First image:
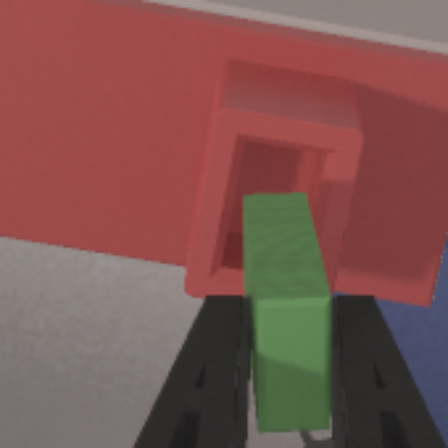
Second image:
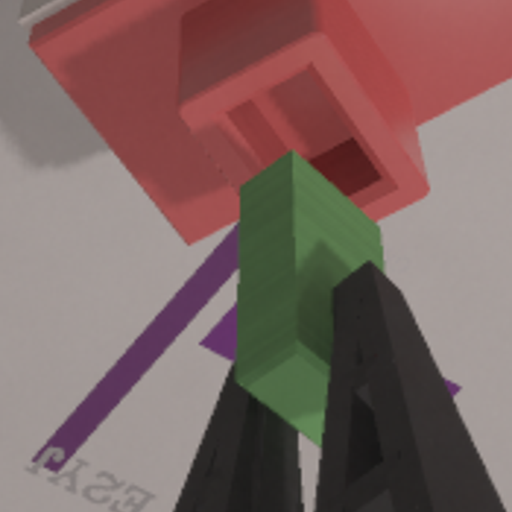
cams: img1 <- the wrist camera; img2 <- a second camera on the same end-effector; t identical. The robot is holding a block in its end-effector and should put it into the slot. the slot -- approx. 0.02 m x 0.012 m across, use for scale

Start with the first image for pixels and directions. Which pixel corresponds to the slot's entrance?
[273, 215]
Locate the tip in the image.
[274, 248]
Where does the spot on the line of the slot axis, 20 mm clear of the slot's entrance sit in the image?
[275, 280]
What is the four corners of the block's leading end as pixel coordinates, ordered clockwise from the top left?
[248, 197], [299, 195], [299, 297], [249, 299]
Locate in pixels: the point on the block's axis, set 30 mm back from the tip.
[293, 359]
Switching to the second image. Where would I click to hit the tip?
[310, 203]
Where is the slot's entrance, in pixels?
[305, 152]
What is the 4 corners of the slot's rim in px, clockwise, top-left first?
[225, 119], [306, 75], [384, 185], [305, 226]
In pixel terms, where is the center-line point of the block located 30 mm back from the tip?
[318, 394]
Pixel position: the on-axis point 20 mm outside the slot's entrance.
[315, 253]
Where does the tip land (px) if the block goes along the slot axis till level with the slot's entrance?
[305, 152]
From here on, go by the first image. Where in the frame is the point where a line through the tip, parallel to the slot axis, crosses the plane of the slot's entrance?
[273, 215]
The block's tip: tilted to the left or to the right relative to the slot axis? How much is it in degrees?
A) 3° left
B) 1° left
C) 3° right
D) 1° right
A
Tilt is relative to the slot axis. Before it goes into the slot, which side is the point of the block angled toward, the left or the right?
It's angled toward the left.
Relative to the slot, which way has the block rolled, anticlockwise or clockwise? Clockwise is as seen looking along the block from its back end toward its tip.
anticlockwise
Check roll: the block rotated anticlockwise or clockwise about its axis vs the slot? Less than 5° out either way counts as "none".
anticlockwise
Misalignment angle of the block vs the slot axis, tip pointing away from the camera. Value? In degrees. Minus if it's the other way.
1
